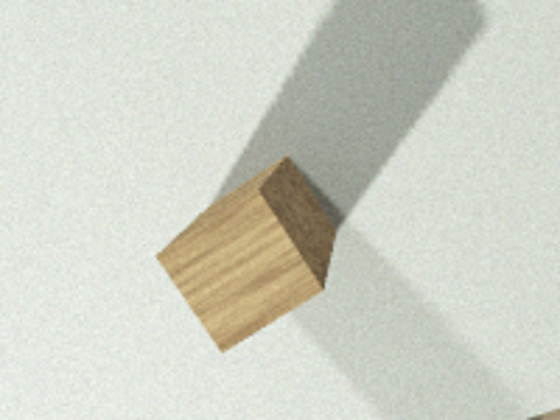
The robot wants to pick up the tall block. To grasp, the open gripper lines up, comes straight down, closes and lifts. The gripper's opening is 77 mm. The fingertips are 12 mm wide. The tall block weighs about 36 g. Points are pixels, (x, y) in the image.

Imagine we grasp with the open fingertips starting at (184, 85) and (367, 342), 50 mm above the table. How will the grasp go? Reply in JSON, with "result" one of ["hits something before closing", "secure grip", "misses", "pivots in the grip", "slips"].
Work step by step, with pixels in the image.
Way in: clear.
The fingers overlap it by 35 mm from their tips.
Width at the pads: 25 mm
Once gripped, the pads press on it head-on.
Weight: about 36 g
Center of mass: (258, 242), 11 mm horizontally from the middle of where it's gripped
The pads can hold that.
Answer: {"result": "secure grip"}
